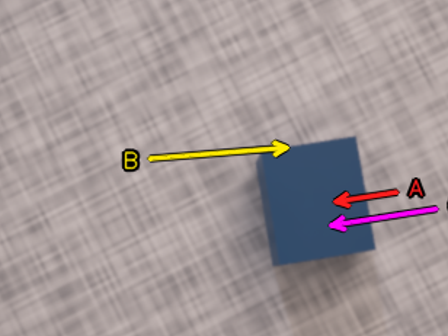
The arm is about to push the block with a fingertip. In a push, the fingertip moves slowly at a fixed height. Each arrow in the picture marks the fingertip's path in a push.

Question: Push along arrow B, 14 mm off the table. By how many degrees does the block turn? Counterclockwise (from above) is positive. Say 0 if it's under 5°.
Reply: -24
